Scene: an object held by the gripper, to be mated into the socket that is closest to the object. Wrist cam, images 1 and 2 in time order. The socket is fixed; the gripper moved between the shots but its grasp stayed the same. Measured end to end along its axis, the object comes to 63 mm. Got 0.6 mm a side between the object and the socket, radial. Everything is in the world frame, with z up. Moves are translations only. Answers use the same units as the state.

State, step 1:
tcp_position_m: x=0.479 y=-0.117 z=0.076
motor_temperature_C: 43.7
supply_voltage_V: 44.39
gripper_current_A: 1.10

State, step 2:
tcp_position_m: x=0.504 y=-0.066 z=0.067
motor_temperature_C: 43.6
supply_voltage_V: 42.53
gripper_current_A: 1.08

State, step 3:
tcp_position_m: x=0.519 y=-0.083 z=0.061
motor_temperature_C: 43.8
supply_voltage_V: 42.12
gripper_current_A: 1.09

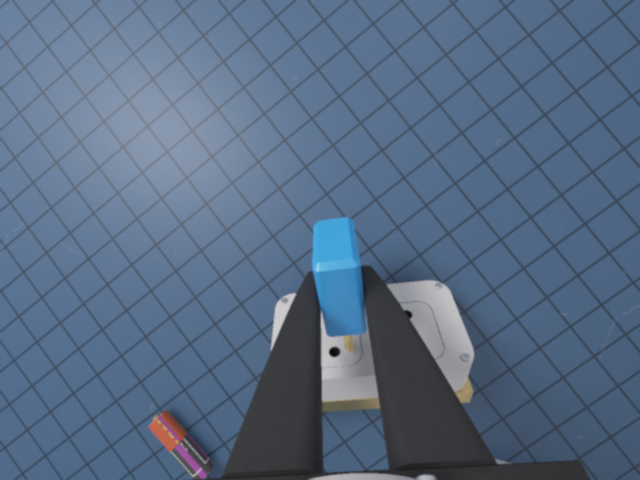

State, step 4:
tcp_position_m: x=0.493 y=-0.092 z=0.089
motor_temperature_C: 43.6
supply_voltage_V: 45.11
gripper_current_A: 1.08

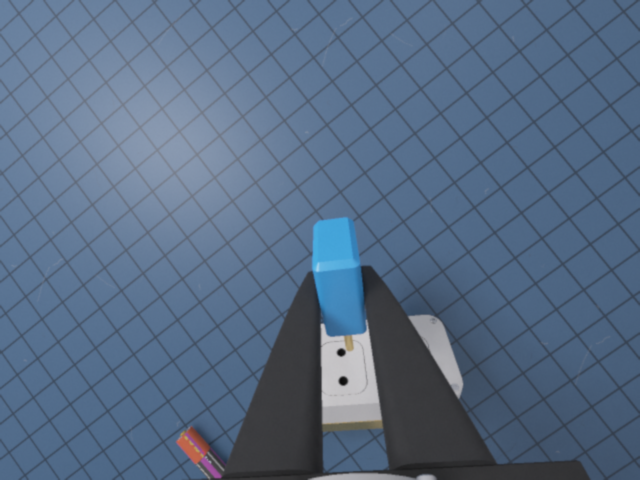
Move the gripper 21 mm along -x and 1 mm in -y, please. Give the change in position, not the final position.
x=-0.021 y=-0.001 z=0.000
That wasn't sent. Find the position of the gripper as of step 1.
x=0.479 y=-0.117 z=0.076
